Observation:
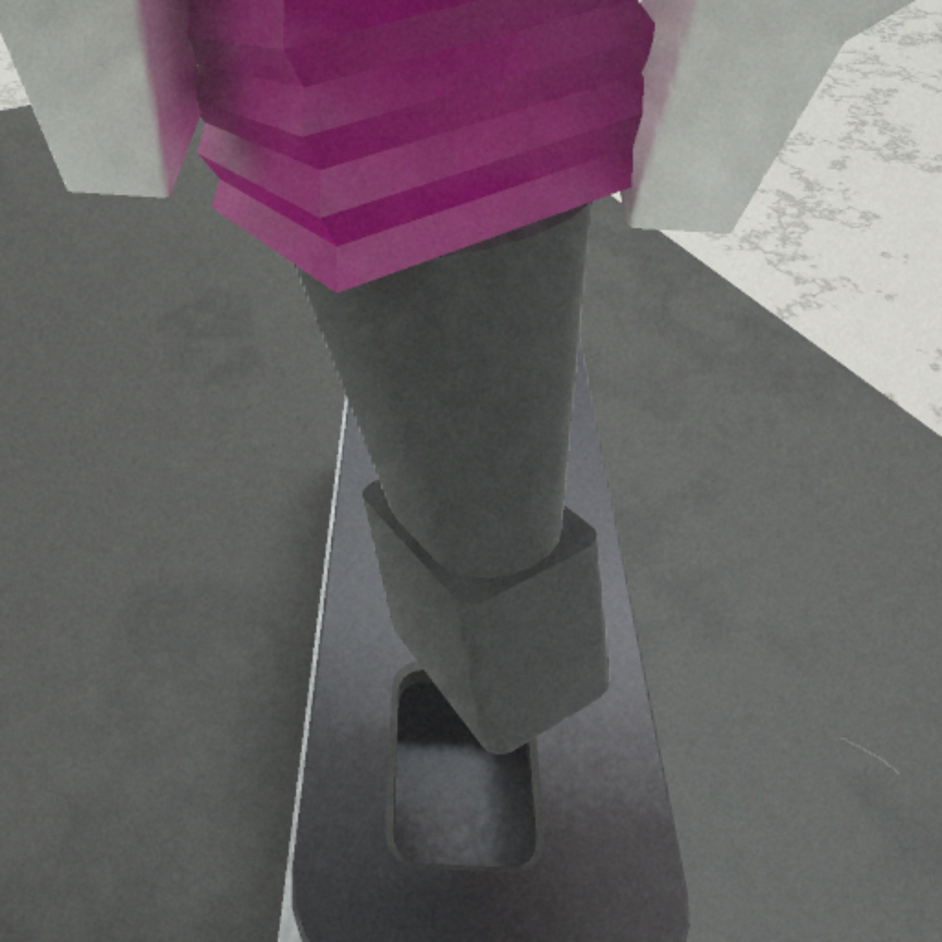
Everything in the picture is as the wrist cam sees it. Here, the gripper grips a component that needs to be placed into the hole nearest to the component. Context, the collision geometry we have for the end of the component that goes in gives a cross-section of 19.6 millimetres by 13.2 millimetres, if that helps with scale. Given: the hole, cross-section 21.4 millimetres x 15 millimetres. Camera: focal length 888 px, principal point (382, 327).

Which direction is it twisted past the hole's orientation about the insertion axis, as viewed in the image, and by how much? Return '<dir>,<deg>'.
counterclockwise,31
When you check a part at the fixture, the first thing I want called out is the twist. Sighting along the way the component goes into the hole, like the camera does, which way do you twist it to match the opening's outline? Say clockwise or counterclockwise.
clockwise
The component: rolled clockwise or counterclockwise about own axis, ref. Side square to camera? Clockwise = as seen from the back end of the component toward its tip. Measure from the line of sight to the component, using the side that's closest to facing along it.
Counterclockwise
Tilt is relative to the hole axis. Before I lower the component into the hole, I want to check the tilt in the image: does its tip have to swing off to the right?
No
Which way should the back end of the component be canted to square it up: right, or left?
It should be canted right.
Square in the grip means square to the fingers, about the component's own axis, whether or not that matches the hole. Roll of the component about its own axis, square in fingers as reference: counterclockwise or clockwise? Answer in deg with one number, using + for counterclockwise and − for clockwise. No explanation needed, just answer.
+29
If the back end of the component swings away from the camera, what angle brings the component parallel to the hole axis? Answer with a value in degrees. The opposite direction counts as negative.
-12
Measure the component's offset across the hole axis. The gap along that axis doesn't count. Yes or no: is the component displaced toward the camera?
Yes
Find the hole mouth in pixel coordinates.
(463, 756)
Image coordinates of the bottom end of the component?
(495, 657)
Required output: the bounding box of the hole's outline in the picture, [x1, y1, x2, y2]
[391, 665, 539, 865]
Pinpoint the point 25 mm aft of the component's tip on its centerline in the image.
(458, 434)
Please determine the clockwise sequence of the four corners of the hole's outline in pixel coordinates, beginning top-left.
(399, 665), (524, 669), (539, 865), (391, 858)
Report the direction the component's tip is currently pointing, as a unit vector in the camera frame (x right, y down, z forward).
[0.18, 0.89, 0.42]
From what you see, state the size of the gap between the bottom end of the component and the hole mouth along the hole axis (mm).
22.5
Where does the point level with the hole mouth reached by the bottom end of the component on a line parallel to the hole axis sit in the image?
(485, 769)
